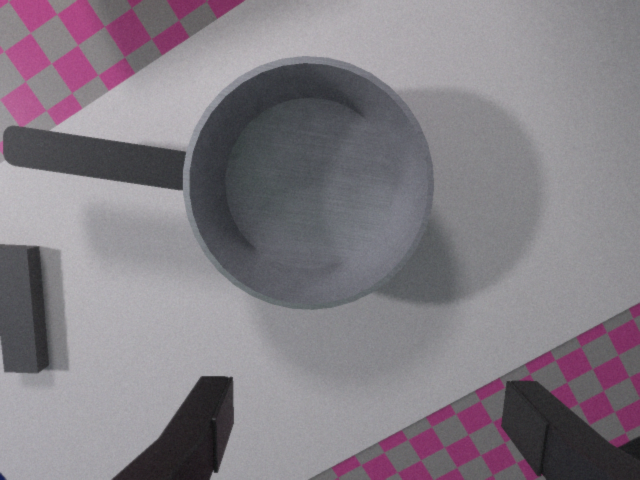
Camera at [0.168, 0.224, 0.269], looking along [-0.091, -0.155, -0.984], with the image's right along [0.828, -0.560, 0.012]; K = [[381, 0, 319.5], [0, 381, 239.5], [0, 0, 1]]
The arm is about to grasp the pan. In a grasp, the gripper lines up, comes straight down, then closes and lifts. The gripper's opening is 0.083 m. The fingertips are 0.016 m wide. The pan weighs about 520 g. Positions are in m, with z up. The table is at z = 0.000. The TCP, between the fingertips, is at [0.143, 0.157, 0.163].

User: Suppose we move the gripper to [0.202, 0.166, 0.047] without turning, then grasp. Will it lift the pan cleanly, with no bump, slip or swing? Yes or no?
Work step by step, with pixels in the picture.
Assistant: Open fingertips: [348, 218] and [488, 221]
Their height above the table: 0.047 m
Way in: clear.
The fingers overlap it by 0.008 m from their tips.
Width at the pads: 0.009 m
Once gripped, the pads press on it about 5° from head-on.
Weight: about 520 g
Center of mass: [299, 186], 0.074 m horizontally from the middle of where it's gripped
That's more twist than the pads can resist.
Answer: No

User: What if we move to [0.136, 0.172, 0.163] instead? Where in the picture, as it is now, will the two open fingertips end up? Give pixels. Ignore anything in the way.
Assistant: [187, 375] and [461, 379]

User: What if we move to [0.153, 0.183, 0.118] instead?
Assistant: [241, 274] and [443, 278]

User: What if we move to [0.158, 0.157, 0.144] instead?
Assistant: [280, 346] and [515, 350]

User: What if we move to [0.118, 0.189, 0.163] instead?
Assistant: [106, 362] and [383, 367]
